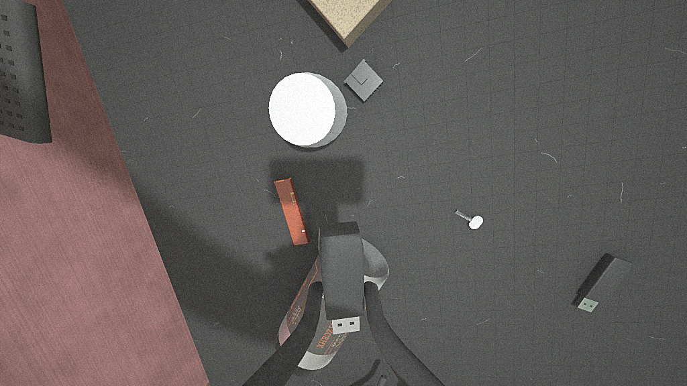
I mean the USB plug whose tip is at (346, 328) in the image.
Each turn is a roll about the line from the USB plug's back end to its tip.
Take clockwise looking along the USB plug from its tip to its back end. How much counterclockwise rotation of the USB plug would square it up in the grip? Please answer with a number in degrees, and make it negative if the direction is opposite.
6
